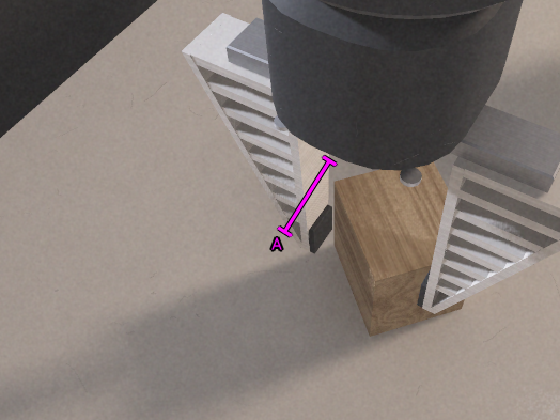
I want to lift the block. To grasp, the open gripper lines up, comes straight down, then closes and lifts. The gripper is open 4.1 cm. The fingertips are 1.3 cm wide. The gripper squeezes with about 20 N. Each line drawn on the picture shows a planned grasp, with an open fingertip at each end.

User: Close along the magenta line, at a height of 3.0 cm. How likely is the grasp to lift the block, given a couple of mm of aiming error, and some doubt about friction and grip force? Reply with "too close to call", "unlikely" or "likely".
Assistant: unlikely
